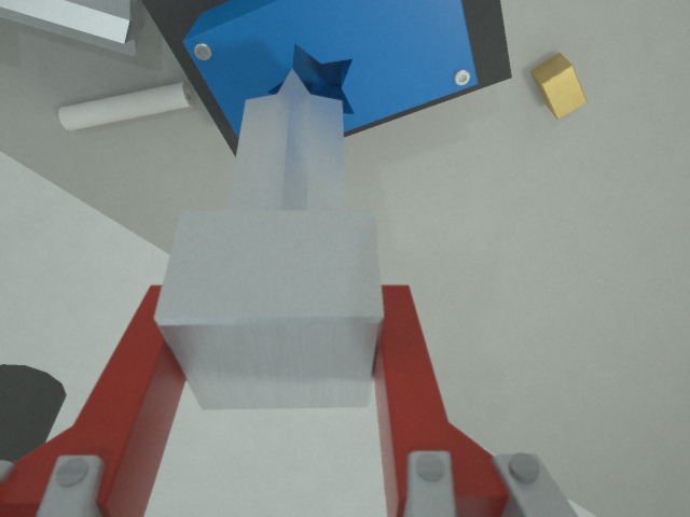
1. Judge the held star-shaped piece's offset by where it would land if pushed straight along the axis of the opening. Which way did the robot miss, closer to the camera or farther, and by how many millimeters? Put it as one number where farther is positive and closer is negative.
+1 mm

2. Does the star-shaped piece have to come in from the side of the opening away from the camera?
Yes

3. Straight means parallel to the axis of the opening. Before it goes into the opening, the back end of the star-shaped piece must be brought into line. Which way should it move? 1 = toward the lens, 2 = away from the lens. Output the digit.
1

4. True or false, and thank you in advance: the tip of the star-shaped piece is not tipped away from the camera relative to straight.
True

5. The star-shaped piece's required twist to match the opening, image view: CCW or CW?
CCW

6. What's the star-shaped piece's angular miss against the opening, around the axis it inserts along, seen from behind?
21.9 degrees clockwise

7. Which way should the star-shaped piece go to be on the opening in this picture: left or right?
right
